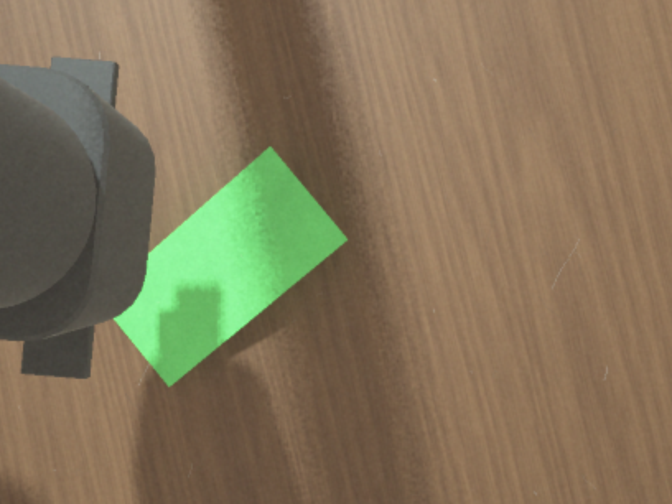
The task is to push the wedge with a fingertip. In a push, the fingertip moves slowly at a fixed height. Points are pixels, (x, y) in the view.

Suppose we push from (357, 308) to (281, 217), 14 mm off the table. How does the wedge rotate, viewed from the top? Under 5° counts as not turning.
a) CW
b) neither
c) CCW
c
